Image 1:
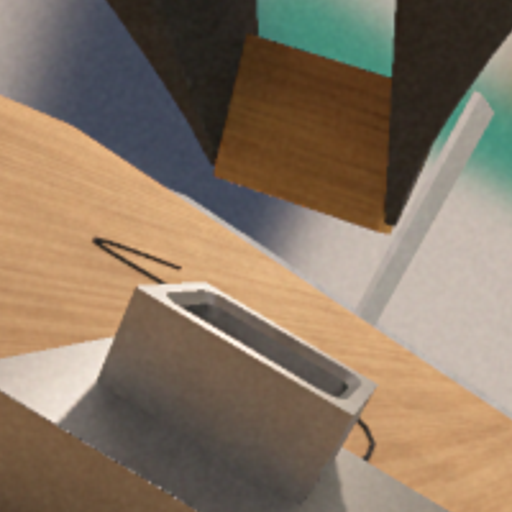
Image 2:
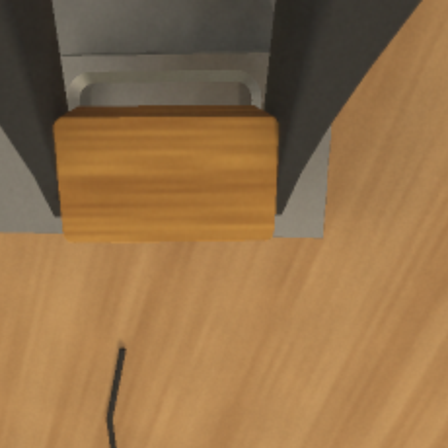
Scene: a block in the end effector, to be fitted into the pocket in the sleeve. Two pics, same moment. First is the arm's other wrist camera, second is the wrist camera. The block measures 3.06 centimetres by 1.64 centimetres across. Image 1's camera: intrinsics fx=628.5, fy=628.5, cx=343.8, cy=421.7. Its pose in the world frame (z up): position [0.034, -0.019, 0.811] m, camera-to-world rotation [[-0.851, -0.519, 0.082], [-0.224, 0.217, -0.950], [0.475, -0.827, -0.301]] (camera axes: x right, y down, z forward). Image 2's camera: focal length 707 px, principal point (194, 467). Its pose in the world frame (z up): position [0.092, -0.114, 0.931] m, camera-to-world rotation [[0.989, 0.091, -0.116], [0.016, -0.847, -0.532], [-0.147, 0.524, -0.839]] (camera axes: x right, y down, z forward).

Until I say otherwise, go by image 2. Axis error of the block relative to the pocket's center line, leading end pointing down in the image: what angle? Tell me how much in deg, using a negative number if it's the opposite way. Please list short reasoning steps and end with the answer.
Leading end at (167, 160)
20 mm back along its center line: (167, 179)
If it were straight, that would be at (142, 182)
The difference has a component of 4.1 px up in the image
At about 7.44 px/mm, that's 4.1 / 7.44 = 0.6 mm
Its rear end leans asin(0.6 / 20) = 2° that way, so its leading end points down in the image
Answer: 2

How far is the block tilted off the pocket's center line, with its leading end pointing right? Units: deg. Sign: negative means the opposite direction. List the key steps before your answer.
Leading end at (167, 160)
20 mm back along its center line: (167, 179)
If it were straight, that would be at (142, 182)
The difference has a component of 25.0 px right
At about 6.88 px/mm, that's 25.0 / 6.88 = 3.6 mm
Its rear end leans asin(3.6 / 20) = 10° that way, so its leading end points left
Answer: -10
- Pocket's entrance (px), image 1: (270, 340)
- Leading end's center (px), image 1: (305, 206)
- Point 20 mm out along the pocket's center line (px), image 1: (318, 245)
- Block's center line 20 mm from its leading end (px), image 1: (339, 88)
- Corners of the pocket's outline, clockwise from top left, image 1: (171, 298), (214, 293), (355, 377), (335, 396)
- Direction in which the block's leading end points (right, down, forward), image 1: [-0.31, 0.90, 0.31]
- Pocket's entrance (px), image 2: (163, 140)
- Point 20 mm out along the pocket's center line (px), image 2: (142, 155)
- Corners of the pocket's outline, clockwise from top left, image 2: (75, 83), (251, 81), (249, 194), (85, 192)
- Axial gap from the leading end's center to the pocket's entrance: 24.8 mm
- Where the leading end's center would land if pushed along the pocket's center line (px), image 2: (190, 140)
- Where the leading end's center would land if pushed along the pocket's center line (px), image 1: (246, 326)
